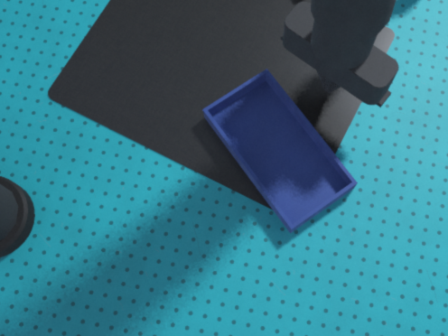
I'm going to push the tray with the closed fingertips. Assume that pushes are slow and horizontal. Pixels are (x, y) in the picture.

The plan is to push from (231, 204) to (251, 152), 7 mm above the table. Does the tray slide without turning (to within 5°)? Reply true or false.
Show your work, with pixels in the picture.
In the picture, it goes mostly up.
The center of mass is at (278, 150).
The push's line passes left of the center of mass.
Pushing up, left of the center of mass, turns it clockwise.
Answer: false
